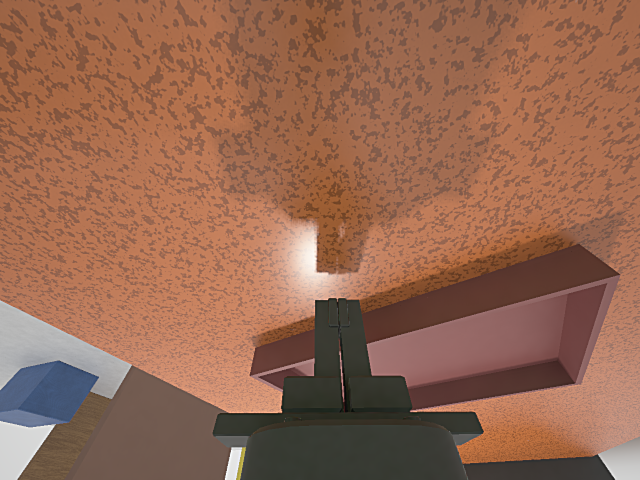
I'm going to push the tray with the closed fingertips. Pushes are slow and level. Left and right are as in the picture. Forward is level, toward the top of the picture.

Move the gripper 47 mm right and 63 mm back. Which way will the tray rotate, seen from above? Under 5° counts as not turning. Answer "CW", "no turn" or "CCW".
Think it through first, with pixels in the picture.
The push goes from (336, 305) to (400, 358).
In the picture, it goes mostly right.
The center of mass is at (415, 359). Projected to the push's height, it's at (419, 372).
The push's line passes through the center of mass.
Pushing right, through the center of mass, slides it with almost no turn.
Answer: no turn

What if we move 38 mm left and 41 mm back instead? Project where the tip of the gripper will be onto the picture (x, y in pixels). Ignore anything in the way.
(274, 343)
